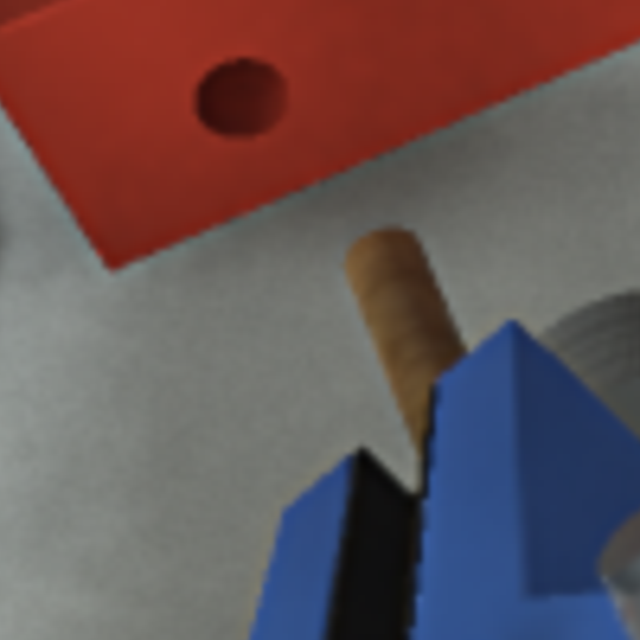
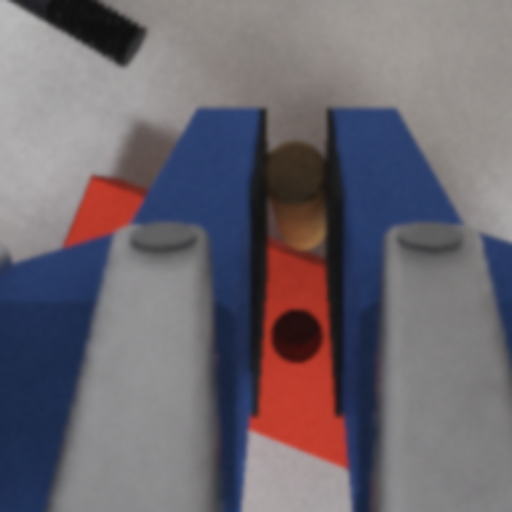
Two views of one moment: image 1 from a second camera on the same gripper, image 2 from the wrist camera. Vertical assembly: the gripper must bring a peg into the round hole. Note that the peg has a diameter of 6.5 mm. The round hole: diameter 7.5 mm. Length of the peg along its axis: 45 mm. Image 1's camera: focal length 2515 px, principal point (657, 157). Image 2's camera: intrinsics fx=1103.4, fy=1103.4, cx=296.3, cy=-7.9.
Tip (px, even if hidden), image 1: (381, 254)
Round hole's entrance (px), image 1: (242, 99)
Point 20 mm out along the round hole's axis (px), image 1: (273, 251)
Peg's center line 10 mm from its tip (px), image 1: (416, 339)
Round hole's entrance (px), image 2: (296, 336)
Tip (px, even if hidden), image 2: (302, 226)
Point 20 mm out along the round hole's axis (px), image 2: (296, 356)
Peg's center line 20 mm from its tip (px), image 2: (299, 205)
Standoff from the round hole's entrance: 6.3 mm
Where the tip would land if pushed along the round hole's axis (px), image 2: (302, 225)
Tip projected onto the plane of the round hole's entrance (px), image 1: (369, 208)
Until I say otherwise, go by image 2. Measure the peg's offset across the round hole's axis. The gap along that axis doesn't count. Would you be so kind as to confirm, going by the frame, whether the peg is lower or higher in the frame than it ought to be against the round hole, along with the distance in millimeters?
Higher, 15.3 mm
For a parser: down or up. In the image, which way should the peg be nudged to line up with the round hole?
down
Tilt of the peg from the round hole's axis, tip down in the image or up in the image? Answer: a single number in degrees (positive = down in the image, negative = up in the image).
8
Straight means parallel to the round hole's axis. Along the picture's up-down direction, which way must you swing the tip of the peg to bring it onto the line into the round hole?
Upward
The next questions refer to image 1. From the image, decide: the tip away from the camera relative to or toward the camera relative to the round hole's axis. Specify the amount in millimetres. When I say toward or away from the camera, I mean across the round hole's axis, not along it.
13.2 mm away
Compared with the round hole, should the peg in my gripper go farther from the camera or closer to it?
It should go closer to the camera.
